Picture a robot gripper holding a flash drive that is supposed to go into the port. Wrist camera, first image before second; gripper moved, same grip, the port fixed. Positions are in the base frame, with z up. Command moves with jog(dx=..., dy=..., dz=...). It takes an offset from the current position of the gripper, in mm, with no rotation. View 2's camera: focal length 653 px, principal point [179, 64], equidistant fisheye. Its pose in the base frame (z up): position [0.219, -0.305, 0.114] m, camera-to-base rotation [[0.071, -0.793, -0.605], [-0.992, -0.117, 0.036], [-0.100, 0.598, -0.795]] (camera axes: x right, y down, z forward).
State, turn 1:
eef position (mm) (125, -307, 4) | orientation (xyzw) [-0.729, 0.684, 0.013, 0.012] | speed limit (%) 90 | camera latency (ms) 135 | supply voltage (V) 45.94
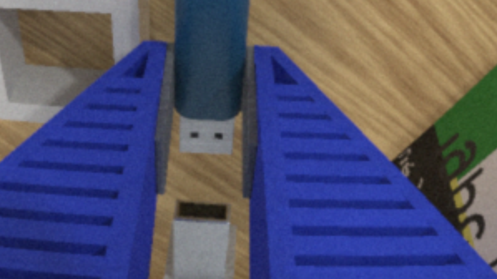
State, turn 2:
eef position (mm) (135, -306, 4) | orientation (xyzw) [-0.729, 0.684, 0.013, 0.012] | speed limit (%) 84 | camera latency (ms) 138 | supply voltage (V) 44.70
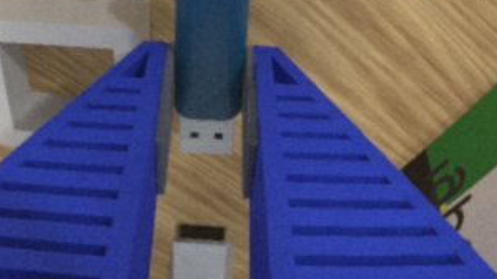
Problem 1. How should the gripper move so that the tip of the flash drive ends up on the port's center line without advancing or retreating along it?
jog(dx=0, dy=0, dz=-3)
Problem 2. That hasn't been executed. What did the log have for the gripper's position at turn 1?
(125, -307, 4)
